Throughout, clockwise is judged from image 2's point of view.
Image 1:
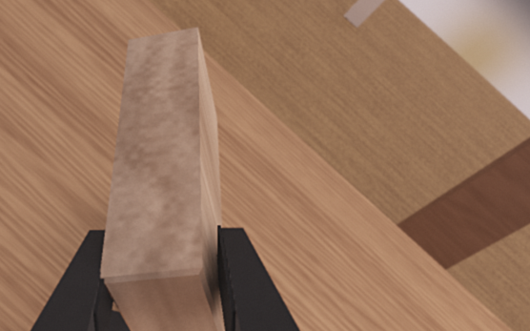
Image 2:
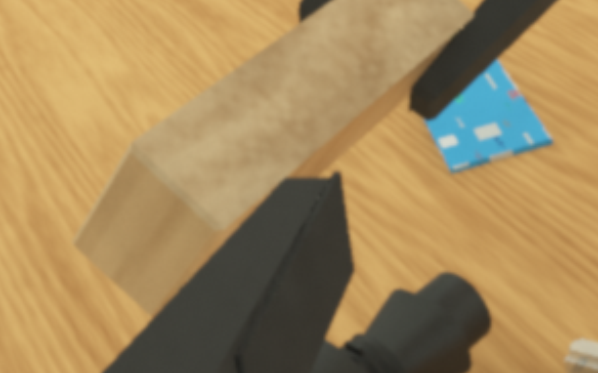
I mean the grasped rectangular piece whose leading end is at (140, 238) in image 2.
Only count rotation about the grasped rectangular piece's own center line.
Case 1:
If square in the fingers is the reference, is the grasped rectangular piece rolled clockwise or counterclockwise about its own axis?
Clockwise

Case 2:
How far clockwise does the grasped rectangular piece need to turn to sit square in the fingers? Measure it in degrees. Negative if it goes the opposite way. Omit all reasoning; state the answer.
-11
